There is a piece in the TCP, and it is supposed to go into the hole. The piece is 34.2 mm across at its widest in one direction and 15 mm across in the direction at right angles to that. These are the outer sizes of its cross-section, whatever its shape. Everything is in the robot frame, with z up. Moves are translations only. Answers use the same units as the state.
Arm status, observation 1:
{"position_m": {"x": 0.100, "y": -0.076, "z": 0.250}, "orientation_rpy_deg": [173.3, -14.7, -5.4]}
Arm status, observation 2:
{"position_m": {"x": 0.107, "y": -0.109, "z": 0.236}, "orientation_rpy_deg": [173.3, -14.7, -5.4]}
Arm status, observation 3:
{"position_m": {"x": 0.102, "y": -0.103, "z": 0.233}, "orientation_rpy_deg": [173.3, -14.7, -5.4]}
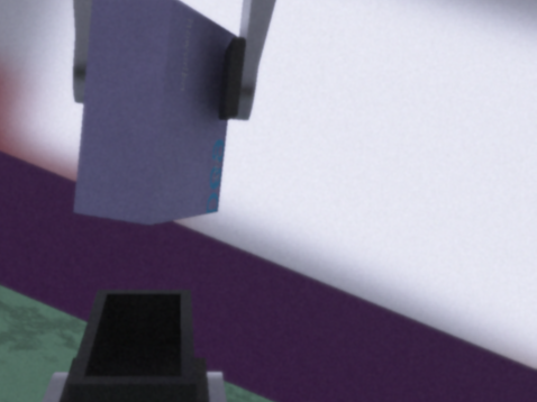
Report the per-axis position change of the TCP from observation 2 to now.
{"x": -0.005, "y": 0.006, "z": -0.003}
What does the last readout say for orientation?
[173.3, -14.7, -5.4]
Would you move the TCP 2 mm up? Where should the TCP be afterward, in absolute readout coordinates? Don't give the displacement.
{"x": 0.102, "y": -0.103, "z": 0.235}
